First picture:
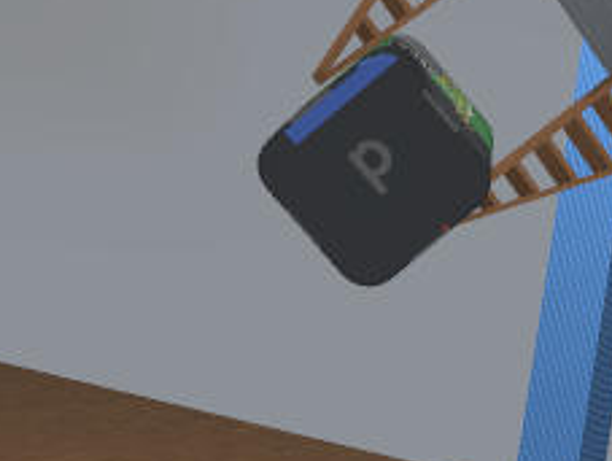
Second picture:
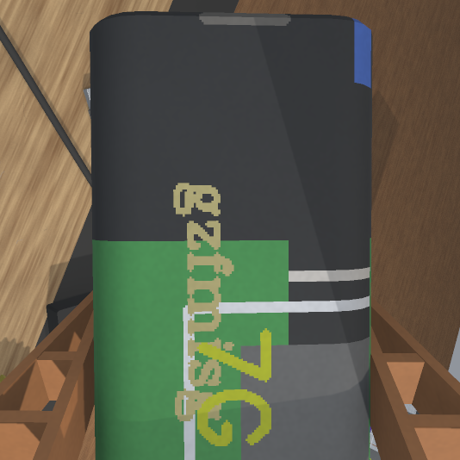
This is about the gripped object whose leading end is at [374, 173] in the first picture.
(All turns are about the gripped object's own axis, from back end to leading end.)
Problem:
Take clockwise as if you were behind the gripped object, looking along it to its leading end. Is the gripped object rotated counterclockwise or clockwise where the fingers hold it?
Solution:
Clockwise
